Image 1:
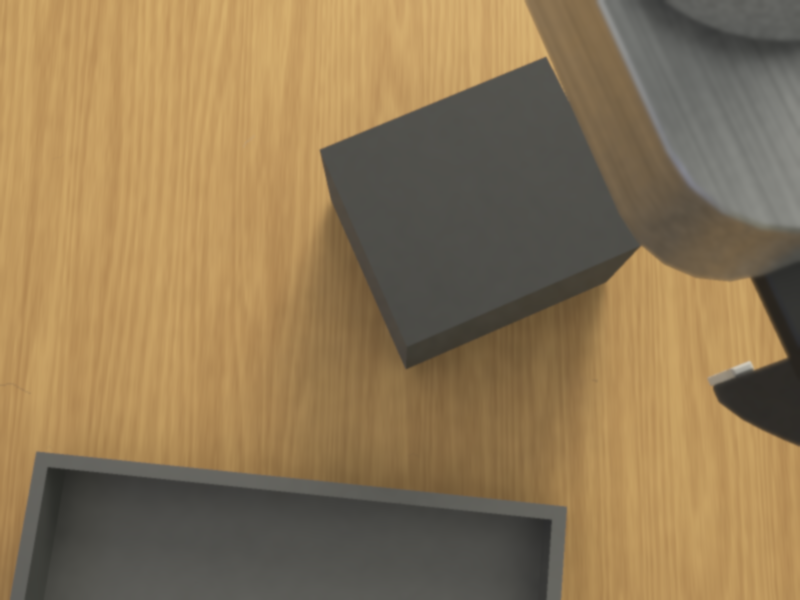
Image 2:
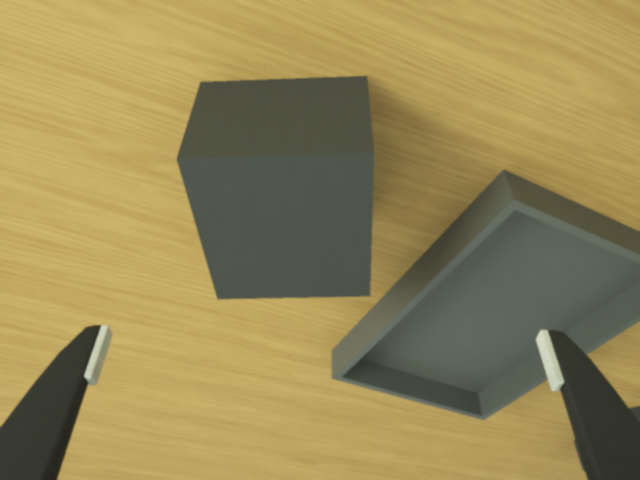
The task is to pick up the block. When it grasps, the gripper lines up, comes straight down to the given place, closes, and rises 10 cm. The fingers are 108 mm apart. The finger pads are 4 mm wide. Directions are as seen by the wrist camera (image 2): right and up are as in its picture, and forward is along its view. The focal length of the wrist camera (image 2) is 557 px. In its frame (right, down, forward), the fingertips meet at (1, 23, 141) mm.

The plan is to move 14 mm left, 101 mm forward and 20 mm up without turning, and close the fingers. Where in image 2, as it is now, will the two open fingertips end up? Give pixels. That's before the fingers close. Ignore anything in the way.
(165, 245) and (414, 248)

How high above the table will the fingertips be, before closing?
15 mm

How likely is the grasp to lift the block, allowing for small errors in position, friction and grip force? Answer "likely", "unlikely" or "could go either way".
could go either way

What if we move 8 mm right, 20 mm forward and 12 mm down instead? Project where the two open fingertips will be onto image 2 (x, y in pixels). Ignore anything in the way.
(165, 359) and (538, 363)

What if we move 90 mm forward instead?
(192, 294) and (452, 297)

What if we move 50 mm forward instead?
(165, 305) and (480, 309)
